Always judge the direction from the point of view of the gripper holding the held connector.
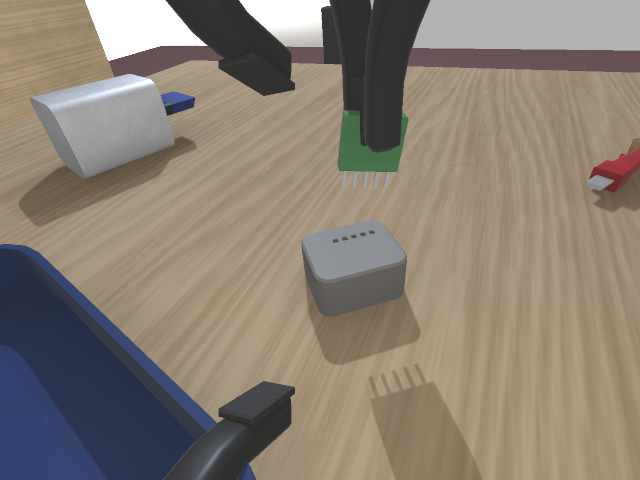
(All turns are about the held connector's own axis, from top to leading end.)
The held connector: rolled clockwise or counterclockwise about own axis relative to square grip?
Clockwise

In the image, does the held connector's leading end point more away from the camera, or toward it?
Away
